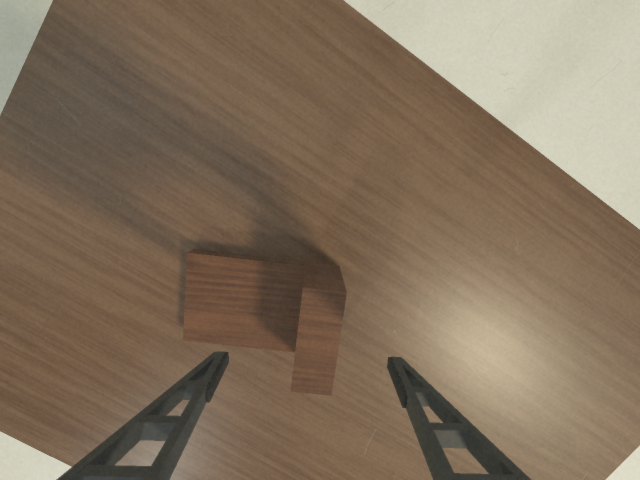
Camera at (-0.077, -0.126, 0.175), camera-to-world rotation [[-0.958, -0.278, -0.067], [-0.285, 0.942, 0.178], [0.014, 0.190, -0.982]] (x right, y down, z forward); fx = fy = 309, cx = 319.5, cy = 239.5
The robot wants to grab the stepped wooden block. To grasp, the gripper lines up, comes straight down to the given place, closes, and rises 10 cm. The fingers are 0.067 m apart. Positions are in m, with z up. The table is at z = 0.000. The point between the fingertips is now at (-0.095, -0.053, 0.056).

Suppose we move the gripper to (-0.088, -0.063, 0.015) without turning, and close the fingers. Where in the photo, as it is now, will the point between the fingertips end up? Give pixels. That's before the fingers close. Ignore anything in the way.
(302, 297)

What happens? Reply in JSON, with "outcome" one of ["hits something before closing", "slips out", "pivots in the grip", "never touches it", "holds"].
{"outcome": "holds"}

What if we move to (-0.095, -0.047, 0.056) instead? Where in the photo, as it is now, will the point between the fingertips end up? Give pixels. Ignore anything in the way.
(304, 372)

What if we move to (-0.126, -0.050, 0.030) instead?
(364, 350)

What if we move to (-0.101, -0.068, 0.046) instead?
(331, 321)

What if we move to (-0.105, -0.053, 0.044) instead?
(328, 349)

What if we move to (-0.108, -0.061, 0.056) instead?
(342, 350)
